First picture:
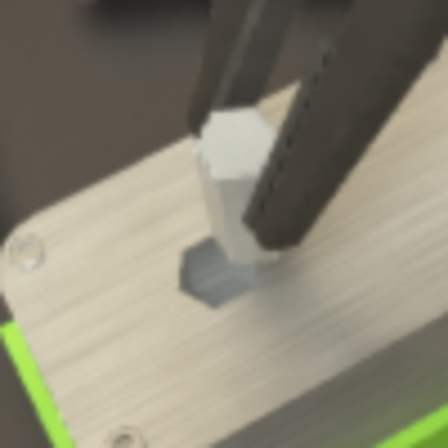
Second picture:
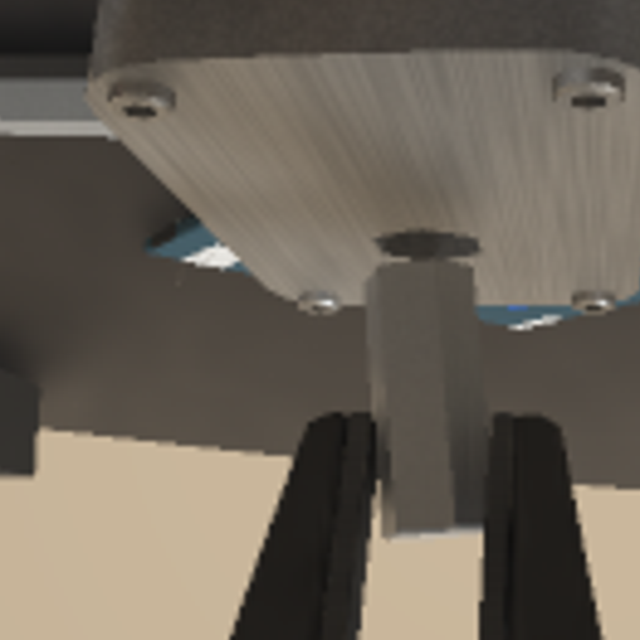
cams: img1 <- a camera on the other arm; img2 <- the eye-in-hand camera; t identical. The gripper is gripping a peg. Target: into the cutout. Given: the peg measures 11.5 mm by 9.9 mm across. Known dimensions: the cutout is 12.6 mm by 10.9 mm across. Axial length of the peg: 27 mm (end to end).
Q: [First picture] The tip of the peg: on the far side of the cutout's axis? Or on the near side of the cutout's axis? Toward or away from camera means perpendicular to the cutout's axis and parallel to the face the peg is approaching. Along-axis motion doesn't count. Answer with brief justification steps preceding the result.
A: The first picture: tip at (253, 231), cutout at (218, 269)
The second picture: tip at (417, 272), cutout at (428, 246)
Let g be the gap along the axis, d the offset away from the first picture's camera, and s the offset to the right in the first picture
s ≈ 6.1 mm
In the first picture it looks 3.5 mm out along the axis: 0.51 g + 0.86 d - 0.02 s = 3.5
In the second picture it looks 2.7 mm out along the axis: 0.96 g - 0.03 d - 0.28 s = 2.7
Solving: g = 4.6 mm, d = 1.5 mm
=> Far side
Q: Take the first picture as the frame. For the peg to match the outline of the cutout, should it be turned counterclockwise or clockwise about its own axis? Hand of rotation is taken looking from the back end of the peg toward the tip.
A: Counterclockwise
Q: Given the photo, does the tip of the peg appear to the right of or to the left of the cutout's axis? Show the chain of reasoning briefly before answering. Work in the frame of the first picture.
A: Tip at (253, 231), cutout at (218, 269)
Gap along the axis ≈ 4.6 mm
Pushed straight in, it lands at (257, 247)
Its miss has a component of 43.4 px right
Scale that way ≈ 7.15 px/mm
Offset = 43.4 / 7.15 = 6.1 mm
=> Right
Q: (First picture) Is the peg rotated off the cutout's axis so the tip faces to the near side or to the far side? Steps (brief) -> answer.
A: If it were straight, the peg would be seen about 31° from end-on
It's seen about 26° from end-on
Its back end leans 31 - 26 = 5° to the near side, so its tip points to the far side
=> Far side
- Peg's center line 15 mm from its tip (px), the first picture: (244, 182)
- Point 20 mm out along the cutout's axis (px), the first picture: (197, 194)
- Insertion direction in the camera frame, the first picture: [0.05, 0.67, 0.74]
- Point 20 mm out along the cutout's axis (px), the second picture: (422, 432)
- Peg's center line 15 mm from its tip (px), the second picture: (428, 418)
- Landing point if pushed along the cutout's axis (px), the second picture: (419, 228)
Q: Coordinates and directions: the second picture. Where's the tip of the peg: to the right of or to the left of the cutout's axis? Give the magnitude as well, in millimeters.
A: Left, 1.0 mm
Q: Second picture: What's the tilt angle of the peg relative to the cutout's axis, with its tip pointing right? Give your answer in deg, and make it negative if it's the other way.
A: -6
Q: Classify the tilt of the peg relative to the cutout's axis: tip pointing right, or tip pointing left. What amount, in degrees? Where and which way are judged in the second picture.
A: Left, 6°
